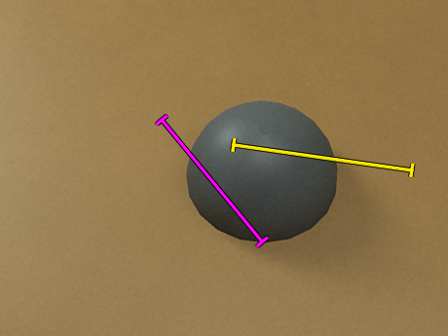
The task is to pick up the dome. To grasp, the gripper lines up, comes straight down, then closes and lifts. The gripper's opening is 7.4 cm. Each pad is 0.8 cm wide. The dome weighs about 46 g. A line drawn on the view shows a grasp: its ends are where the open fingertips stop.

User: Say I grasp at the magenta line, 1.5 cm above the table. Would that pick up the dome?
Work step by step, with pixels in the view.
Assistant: Open fingertips: (161, 119) and (262, 241)
Way in: clear.
The fingers overlap it by 1.0 cm from their tips.
They meet a corner or a slope.
That's too steep for friction to hold.
Answer: No
